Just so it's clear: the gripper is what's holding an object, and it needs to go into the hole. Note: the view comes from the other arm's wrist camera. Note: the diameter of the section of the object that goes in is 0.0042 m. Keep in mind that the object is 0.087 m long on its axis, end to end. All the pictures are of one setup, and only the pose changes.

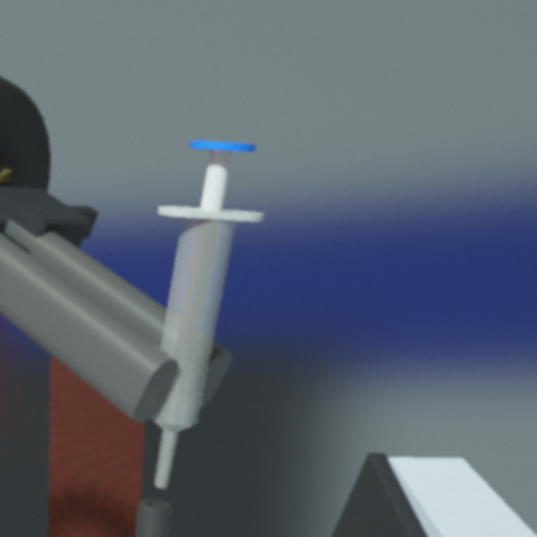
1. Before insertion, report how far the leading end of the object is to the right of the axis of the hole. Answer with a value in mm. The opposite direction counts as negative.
1.2
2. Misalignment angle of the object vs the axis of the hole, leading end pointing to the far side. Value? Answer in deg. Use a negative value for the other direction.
4
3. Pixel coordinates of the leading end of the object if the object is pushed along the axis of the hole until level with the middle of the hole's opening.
[159, 505]

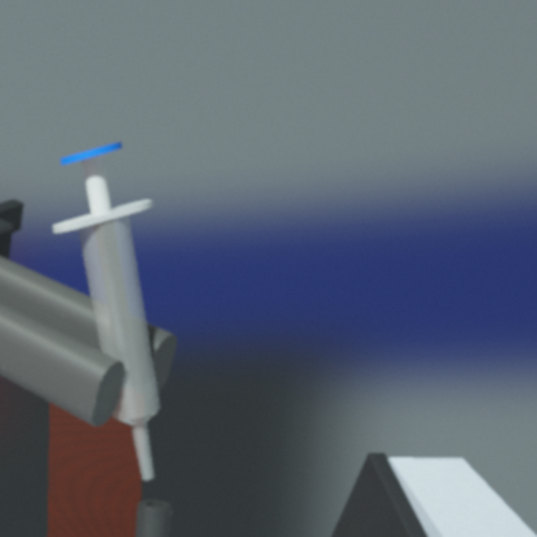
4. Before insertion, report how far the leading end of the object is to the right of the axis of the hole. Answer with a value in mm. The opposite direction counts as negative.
-2.4
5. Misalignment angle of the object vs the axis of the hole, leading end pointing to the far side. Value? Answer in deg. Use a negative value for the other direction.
6
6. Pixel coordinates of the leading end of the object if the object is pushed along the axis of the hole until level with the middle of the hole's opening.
[146, 501]

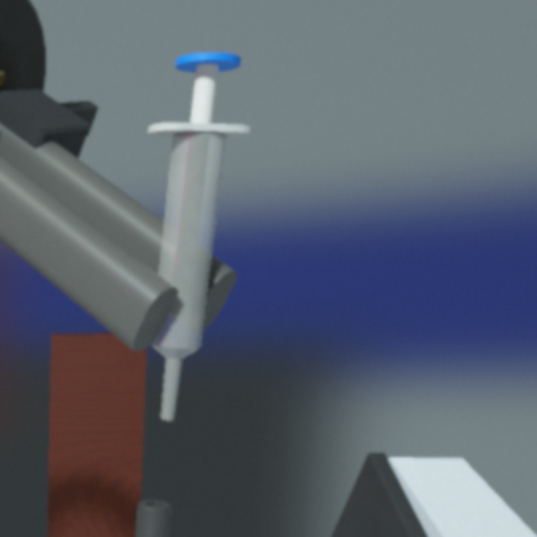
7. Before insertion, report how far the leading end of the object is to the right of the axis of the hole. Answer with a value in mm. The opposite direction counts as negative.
1.3
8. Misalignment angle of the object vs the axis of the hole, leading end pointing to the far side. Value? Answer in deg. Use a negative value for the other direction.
-2
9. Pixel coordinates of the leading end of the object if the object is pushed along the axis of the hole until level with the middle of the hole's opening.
[159, 505]

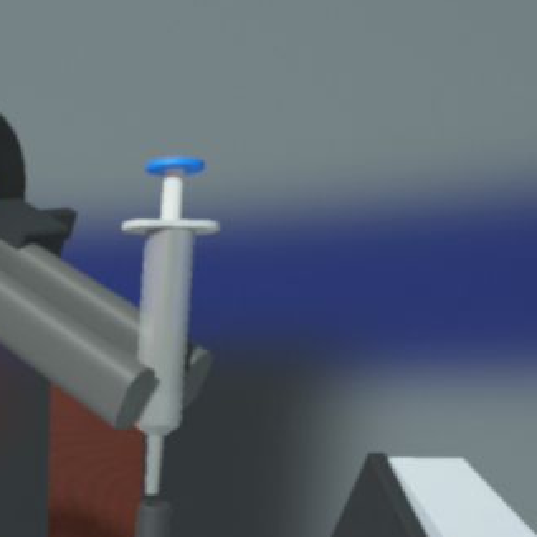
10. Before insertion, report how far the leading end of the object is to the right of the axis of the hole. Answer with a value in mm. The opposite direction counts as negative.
-1.0
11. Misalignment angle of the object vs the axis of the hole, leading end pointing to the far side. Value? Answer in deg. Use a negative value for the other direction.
-8
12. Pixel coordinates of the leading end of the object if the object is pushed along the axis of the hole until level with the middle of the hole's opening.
[151, 503]

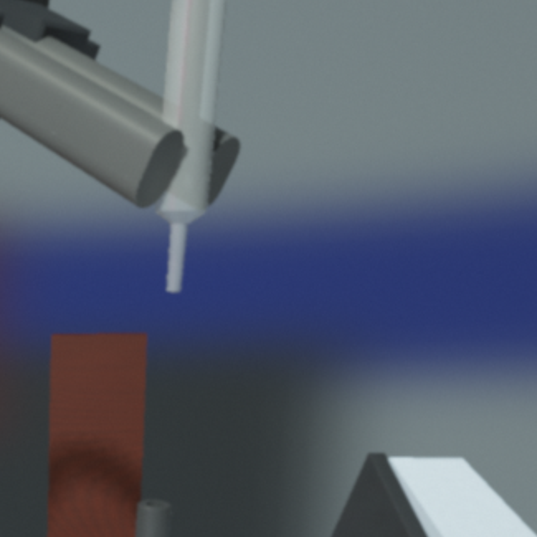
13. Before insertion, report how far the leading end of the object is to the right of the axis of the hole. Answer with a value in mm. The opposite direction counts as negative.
0.0
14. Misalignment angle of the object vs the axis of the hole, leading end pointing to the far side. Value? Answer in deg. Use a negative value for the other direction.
0
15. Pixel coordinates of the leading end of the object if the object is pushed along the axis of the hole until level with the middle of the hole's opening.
[154, 504]

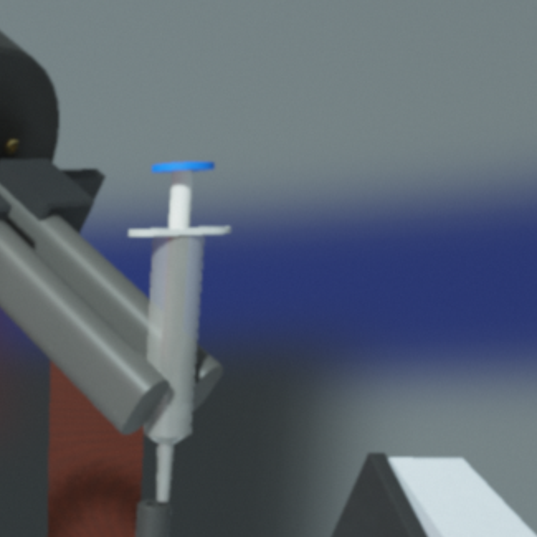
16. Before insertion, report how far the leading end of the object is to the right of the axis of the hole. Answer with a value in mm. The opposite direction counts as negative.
2.1
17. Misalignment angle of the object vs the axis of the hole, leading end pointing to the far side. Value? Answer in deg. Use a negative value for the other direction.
1
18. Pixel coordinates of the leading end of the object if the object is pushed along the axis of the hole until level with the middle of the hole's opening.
[162, 504]

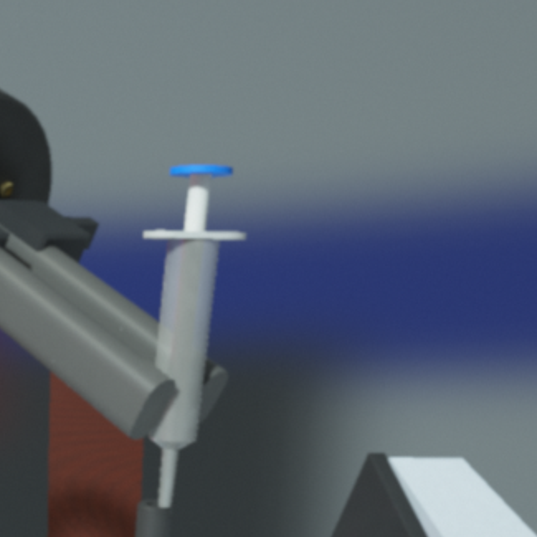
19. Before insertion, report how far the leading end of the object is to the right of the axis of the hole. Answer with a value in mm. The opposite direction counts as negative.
2.7
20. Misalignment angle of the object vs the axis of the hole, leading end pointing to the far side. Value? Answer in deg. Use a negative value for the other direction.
-1
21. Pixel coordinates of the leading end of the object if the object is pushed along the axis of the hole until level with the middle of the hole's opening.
[164, 506]

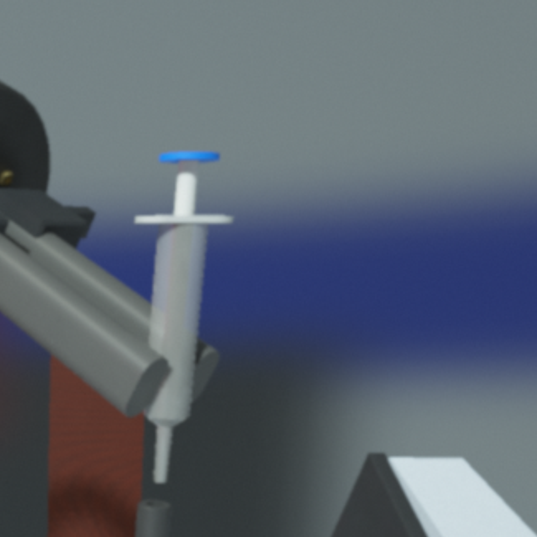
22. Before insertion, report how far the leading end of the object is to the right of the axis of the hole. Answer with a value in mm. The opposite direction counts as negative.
0.9
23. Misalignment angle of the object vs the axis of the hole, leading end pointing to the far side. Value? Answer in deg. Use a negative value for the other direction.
0
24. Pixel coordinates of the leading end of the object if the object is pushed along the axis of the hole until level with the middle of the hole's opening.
[158, 495]
